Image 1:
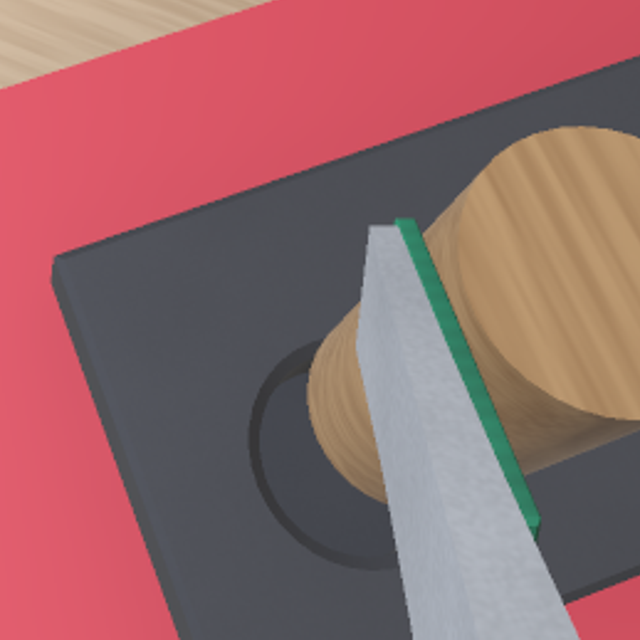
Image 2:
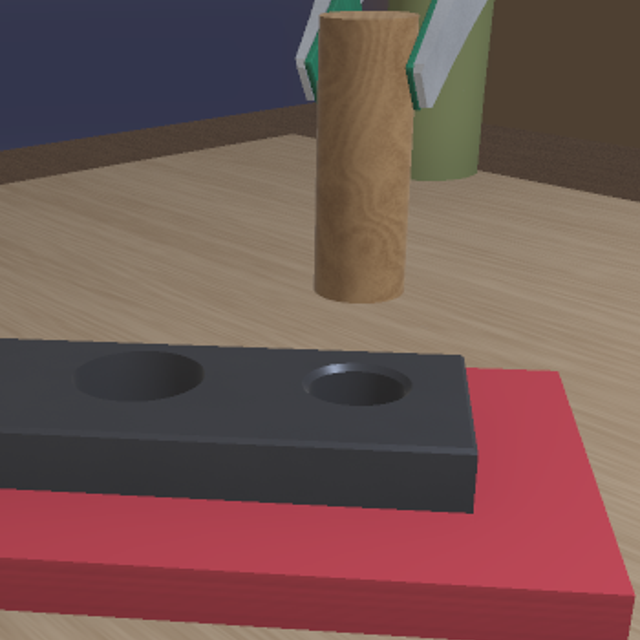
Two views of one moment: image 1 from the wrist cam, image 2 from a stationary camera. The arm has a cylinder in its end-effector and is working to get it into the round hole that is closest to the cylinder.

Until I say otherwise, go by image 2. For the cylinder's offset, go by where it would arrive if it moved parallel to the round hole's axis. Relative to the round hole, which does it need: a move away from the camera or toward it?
away

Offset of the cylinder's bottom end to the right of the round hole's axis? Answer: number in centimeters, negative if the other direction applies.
-0.06

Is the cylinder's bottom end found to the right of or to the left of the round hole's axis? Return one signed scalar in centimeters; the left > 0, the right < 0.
0.06
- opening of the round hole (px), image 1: [359, 449]
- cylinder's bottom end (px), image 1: [406, 404]
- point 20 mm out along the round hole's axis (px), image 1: [389, 429]
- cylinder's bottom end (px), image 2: [358, 289]
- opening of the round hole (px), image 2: [357, 383]
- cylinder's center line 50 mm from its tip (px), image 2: [365, 115]
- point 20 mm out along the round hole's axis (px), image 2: [359, 322]
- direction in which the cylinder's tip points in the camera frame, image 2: [0.01, 0.90, 0.43]
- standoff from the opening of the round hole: 3.09 cm
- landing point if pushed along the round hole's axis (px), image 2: [355, 385]
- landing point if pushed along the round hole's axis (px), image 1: [358, 437]
